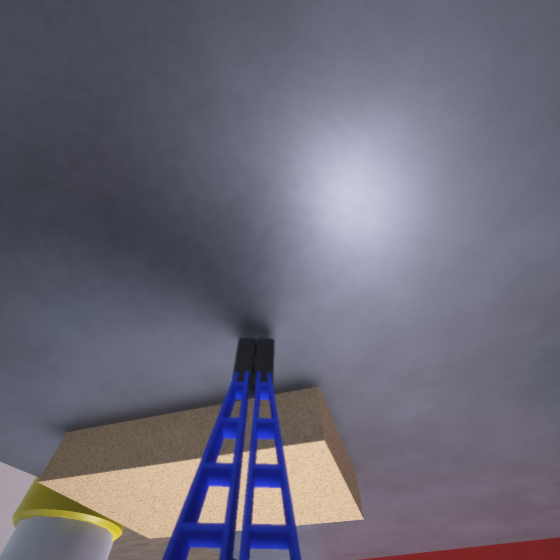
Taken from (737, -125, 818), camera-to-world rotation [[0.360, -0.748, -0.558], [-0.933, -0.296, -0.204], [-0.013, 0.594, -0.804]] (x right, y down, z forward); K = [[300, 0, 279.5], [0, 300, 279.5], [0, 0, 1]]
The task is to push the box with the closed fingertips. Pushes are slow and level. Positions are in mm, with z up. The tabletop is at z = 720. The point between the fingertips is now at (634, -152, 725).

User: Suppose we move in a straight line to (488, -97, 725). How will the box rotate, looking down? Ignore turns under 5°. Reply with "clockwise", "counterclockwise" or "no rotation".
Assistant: counterclockwise

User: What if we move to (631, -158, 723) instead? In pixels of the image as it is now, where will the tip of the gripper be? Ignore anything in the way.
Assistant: (268, 347)
